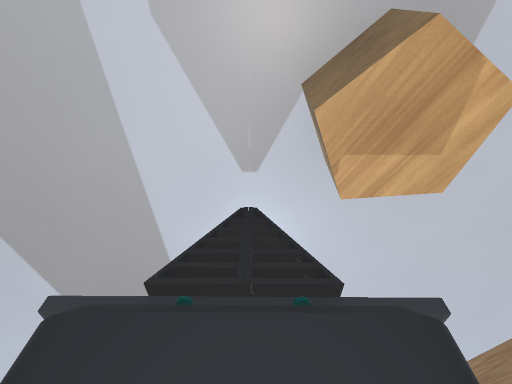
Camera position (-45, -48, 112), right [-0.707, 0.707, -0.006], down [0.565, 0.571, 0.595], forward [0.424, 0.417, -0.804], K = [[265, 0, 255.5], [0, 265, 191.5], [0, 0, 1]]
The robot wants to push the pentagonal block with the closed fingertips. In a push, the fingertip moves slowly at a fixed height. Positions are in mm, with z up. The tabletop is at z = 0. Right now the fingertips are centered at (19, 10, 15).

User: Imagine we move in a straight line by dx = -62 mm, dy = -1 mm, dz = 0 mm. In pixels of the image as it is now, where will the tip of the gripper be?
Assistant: (358, 130)

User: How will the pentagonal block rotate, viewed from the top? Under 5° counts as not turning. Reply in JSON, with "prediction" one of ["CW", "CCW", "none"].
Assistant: {"prediction": "none"}

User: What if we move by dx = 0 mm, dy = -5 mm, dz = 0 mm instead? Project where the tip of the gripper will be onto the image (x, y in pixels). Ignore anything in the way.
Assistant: (240, 210)

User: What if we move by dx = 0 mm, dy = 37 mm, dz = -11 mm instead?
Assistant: (294, 237)
